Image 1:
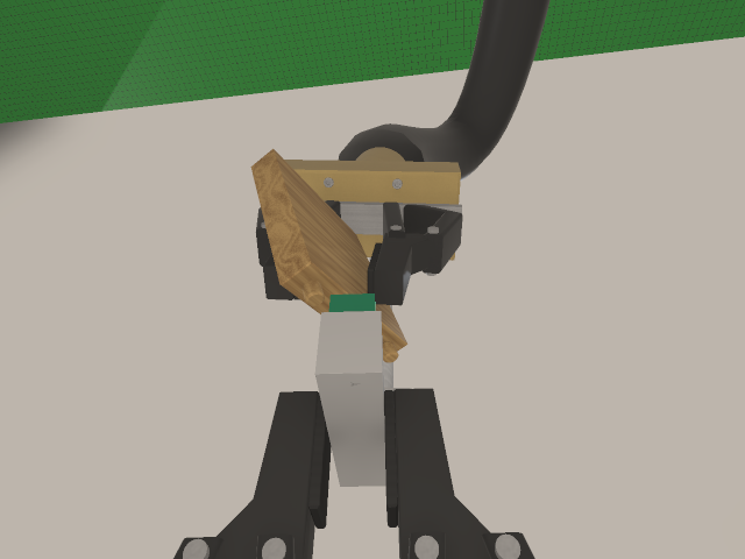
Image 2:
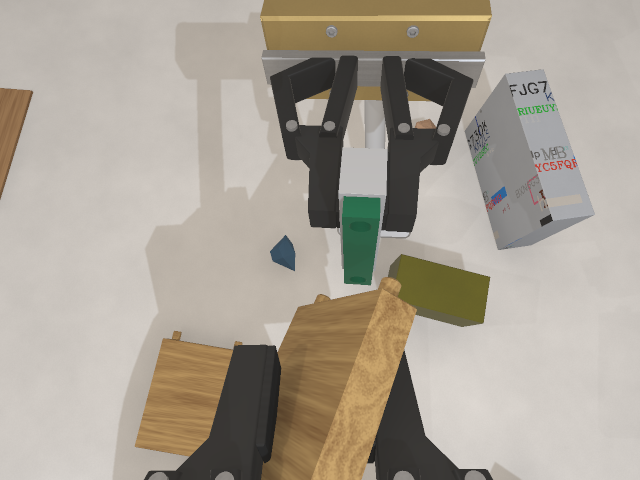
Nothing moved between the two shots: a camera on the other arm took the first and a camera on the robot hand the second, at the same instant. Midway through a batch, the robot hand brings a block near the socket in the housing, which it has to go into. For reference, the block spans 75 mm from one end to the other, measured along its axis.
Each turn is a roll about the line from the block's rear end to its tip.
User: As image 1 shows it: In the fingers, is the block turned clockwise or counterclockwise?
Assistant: Counterclockwise

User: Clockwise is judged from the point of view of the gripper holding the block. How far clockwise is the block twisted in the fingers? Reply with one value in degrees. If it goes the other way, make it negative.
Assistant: 30.6

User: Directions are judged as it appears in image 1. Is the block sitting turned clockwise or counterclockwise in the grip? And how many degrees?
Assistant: Counterclockwise, 30.6°
